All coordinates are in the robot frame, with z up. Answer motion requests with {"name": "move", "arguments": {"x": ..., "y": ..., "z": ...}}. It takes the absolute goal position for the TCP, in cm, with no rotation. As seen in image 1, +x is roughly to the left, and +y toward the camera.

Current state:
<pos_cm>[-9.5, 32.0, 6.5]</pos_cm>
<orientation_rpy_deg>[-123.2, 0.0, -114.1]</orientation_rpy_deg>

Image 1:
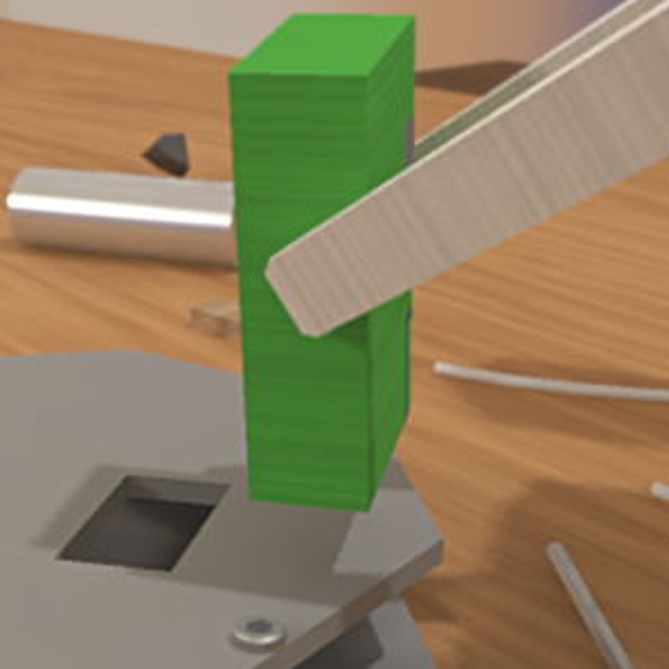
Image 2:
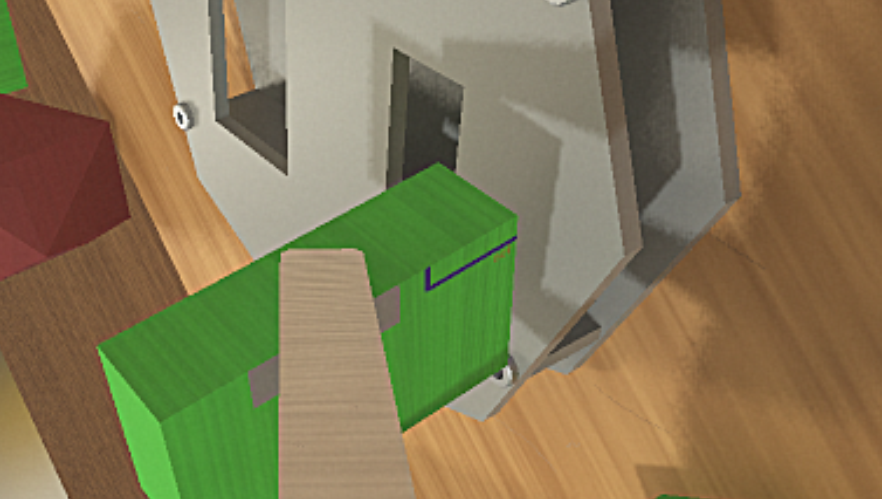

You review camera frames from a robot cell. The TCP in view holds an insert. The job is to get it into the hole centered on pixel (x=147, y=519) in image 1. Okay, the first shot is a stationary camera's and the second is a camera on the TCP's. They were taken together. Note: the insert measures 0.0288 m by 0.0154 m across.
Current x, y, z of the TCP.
[-9.5, 32.0, 6.5]

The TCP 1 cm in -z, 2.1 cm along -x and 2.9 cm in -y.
{"name": "move", "arguments": {"x": -11.6, "y": 29.1, "z": 5.5}}

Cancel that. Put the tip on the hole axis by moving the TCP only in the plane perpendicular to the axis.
{"name": "move", "arguments": {"x": -7.0, "y": 30.8, "z": 6.5}}
